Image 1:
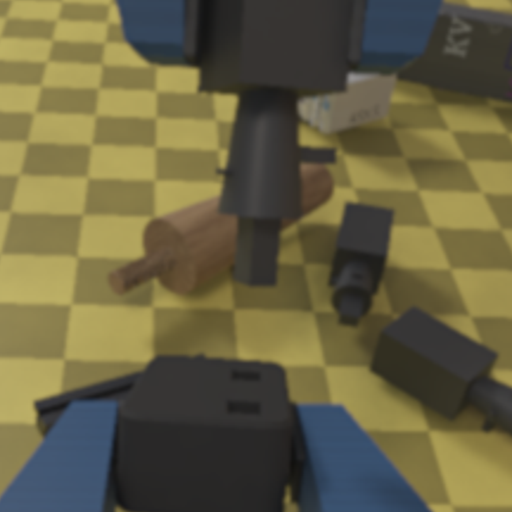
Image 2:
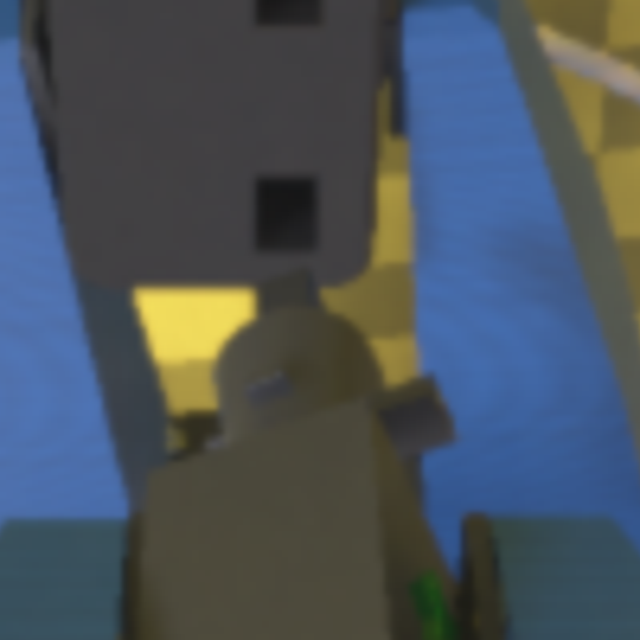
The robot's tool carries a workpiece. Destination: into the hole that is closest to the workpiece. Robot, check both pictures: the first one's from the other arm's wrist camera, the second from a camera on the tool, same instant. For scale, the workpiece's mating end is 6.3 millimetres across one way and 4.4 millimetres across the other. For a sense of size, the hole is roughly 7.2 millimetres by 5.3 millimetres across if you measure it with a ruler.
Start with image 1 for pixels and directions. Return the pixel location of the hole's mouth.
[244, 406]
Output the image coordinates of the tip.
[254, 283]
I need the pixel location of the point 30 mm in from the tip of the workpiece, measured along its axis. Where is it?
[270, 64]
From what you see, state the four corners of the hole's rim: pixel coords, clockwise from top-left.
[227, 399], [261, 401], [261, 414], [226, 412]
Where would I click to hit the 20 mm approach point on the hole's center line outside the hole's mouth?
[253, 275]
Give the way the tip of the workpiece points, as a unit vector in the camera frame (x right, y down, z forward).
[-0.05, 0.95, 0.32]
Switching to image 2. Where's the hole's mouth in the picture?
[287, 215]
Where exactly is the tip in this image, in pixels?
[296, 307]
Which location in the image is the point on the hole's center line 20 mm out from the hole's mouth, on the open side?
[292, 352]
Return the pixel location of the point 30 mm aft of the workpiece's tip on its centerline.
[306, 561]
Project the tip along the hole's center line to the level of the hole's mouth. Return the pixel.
[291, 182]
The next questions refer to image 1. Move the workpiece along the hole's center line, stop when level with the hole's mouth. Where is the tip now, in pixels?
[246, 401]
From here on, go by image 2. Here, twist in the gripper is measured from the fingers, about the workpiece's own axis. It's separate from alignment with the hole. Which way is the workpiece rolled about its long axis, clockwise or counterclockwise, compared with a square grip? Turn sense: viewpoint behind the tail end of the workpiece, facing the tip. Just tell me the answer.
Counterclockwise
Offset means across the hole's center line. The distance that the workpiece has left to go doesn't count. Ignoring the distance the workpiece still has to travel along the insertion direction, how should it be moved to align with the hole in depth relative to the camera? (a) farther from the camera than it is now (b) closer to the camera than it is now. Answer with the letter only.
a
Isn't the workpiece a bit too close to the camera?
Yes
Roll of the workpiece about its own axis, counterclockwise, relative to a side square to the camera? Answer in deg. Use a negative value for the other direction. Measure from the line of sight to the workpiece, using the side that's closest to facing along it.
20
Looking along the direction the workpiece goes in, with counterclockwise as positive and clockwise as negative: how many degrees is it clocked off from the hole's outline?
23°
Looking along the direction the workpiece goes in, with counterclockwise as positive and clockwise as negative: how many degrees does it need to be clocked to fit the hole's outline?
-23°
